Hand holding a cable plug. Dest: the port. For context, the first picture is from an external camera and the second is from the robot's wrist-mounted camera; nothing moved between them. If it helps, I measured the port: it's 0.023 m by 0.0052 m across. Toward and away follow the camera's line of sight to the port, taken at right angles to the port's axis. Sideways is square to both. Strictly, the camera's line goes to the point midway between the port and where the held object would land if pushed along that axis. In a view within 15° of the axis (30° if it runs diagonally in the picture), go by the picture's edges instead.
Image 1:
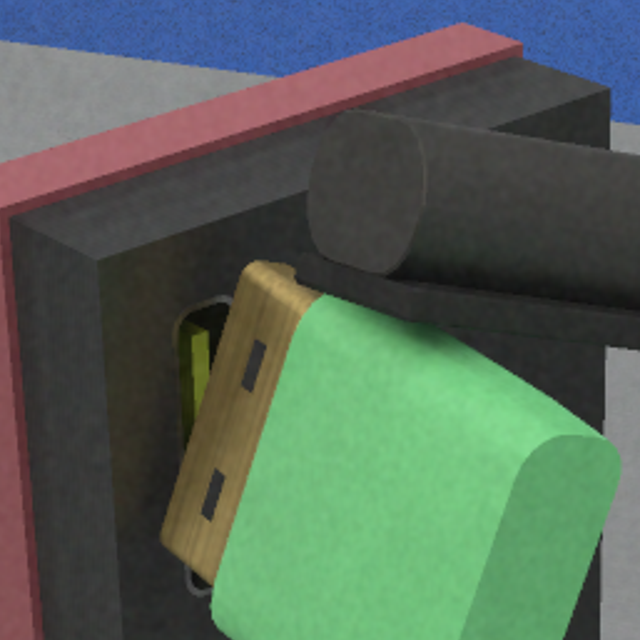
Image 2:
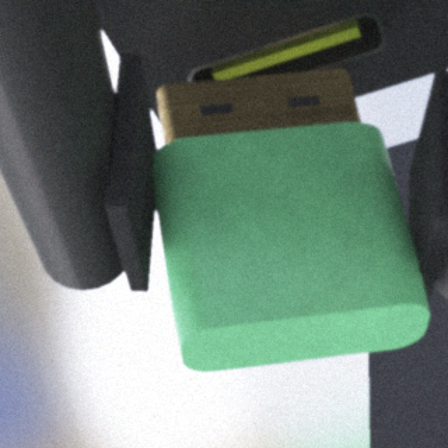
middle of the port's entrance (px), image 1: (211, 448)
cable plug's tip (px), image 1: (225, 406)
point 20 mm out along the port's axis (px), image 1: (388, 544)
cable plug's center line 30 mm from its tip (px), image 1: (471, 588)
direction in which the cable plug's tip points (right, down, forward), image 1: [-0.54, -0.40, 0.74]
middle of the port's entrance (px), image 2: (286, 59)
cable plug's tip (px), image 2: (253, 89)
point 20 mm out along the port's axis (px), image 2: (303, 183)
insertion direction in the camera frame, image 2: [-0.12, -0.82, 0.57]
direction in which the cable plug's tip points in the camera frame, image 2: [-0.19, -0.85, 0.49]
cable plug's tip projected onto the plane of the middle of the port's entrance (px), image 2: (252, 74)
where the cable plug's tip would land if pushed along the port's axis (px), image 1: (203, 395)
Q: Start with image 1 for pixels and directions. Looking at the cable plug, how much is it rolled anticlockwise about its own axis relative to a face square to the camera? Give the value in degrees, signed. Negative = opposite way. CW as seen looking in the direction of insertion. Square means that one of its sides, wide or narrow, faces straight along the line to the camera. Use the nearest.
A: 25
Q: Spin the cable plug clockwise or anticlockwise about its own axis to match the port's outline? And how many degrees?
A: anticlockwise, 21°
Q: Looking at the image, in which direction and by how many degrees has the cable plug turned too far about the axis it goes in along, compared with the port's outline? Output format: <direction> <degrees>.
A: clockwise 21
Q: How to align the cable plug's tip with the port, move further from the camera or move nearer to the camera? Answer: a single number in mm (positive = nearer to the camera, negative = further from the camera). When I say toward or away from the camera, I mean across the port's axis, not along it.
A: -3.3
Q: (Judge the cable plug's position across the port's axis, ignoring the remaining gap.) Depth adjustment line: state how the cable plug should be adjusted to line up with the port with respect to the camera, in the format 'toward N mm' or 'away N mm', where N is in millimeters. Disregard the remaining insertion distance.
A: away 3.3 mm
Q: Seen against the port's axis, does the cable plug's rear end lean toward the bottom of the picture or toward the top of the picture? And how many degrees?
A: down, 6°
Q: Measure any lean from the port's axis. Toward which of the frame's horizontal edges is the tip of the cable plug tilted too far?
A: Toward the top edge
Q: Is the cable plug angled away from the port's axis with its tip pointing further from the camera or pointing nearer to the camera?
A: further
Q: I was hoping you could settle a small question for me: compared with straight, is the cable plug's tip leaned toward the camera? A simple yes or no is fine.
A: No
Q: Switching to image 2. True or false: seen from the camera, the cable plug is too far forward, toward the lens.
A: False
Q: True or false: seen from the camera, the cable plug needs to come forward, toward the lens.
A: True
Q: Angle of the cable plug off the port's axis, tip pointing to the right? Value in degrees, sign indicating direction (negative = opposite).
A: -4
